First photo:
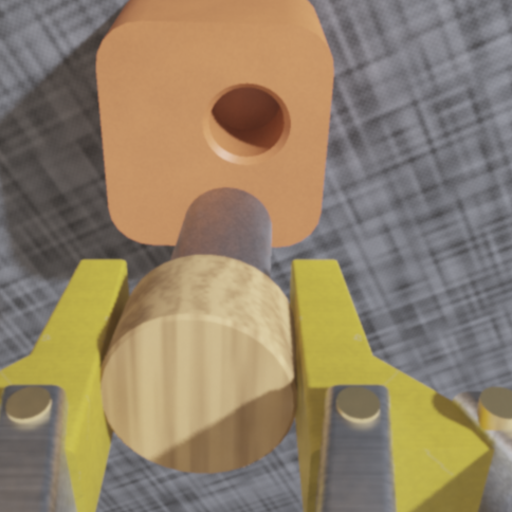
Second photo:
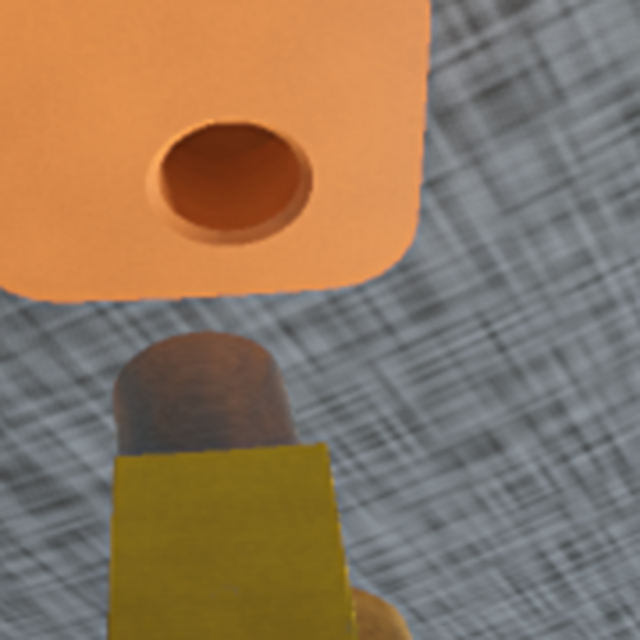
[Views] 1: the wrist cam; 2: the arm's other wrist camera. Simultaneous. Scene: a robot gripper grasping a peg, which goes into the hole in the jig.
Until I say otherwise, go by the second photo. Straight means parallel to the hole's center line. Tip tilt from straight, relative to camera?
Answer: 3.3° away from the camera.
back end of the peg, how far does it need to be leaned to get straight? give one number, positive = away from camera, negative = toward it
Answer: +3.3°
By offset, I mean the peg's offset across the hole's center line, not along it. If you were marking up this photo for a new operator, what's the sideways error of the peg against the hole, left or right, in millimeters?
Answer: Left, 4.9 mm
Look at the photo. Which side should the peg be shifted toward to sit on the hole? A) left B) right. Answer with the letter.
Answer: B
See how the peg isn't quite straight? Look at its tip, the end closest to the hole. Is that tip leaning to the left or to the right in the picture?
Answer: Left
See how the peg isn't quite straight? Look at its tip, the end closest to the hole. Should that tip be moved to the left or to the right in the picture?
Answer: Right
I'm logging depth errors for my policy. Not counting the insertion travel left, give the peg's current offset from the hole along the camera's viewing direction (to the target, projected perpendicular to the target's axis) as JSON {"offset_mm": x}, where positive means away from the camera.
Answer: {"offset_mm": -3.5}
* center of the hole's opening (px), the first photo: (246, 125)
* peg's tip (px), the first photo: (227, 228)
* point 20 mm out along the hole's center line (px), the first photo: (246, 164)
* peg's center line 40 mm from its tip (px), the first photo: (203, 363)
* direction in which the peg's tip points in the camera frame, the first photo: [0.06, -0.40, 0.91]
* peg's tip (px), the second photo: (198, 392)
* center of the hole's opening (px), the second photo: (230, 185)
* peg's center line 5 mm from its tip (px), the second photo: (205, 428)
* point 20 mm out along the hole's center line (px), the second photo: (239, 297)
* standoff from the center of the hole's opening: 37.0 mm
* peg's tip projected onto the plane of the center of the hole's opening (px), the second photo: (188, 165)
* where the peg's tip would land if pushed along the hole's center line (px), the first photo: (231, 144)
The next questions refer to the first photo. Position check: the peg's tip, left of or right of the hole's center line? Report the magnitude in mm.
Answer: left, 3.5 mm
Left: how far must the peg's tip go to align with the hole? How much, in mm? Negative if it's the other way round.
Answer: -3.5
